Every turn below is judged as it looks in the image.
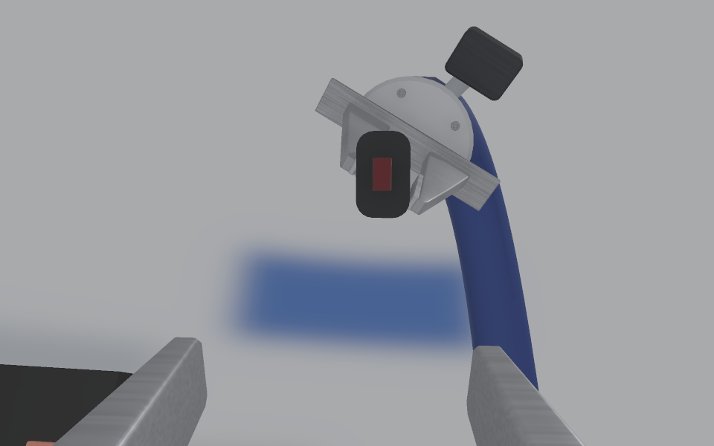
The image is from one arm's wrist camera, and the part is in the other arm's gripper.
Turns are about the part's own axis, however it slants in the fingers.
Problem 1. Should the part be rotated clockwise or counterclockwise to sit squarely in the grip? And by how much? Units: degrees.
31° clockwise

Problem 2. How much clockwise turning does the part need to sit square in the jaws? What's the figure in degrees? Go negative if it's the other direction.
31
